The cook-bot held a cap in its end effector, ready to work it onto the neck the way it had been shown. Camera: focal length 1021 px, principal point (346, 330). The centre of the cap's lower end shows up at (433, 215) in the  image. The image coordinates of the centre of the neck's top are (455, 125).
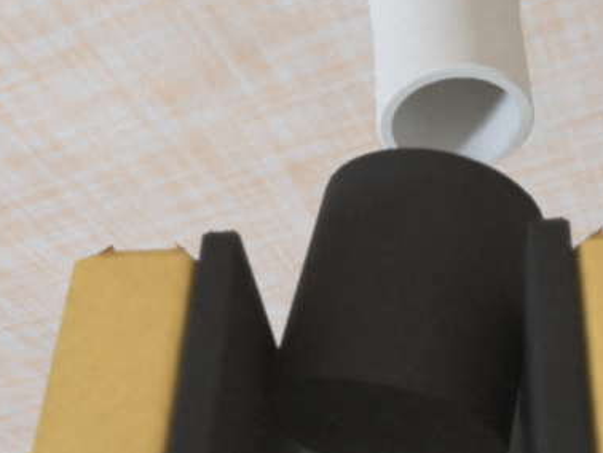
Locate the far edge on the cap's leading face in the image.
(441, 274)
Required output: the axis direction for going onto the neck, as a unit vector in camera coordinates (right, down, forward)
[-0.01, -0.84, 0.54]
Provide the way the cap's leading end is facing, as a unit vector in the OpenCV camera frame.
[0.23, -0.87, 0.44]
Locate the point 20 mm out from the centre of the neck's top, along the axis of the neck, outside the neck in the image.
(476, 350)
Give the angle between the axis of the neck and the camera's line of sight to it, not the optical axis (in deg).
46°
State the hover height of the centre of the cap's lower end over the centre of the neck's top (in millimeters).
9 mm
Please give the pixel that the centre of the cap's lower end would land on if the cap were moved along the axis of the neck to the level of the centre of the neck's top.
(426, 117)
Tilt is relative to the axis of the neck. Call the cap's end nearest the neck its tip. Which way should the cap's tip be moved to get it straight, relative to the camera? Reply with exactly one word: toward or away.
away
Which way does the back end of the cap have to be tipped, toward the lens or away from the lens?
Toward the lens
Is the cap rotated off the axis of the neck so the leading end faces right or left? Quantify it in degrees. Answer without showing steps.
right, 14°
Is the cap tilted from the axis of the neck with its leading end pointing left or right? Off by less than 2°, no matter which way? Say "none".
right
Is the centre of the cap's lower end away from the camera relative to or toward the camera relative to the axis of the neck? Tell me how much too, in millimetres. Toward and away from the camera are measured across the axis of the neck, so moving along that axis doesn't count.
toward, 1 mm
